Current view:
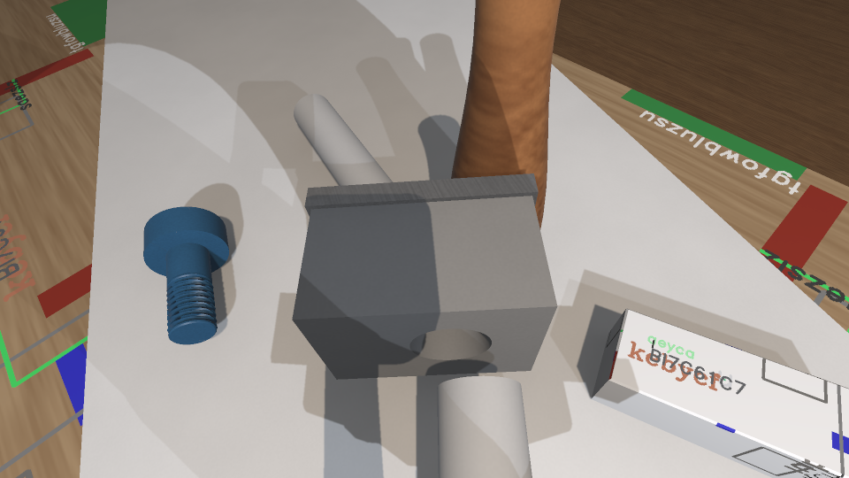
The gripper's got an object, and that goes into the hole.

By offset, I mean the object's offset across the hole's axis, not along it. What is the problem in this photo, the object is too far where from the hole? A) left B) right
B
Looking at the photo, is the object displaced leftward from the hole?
No
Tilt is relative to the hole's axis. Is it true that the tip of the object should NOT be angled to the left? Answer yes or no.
no
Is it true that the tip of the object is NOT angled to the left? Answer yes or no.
yes
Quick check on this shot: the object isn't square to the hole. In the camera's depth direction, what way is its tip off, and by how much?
Toward the camera, 2°
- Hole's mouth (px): [450, 345]
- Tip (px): [478, 387]
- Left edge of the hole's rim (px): [410, 348]
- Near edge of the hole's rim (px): [448, 328]
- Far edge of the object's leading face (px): [478, 397]
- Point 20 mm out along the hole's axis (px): [455, 428]
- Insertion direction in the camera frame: [-0.02, -0.81, 0.58]
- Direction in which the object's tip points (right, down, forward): [0.00, -0.84, 0.55]
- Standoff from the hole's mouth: 11 mm
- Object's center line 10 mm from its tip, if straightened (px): [482, 431]
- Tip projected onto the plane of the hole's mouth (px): [474, 346]
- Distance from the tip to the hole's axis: 6 mm
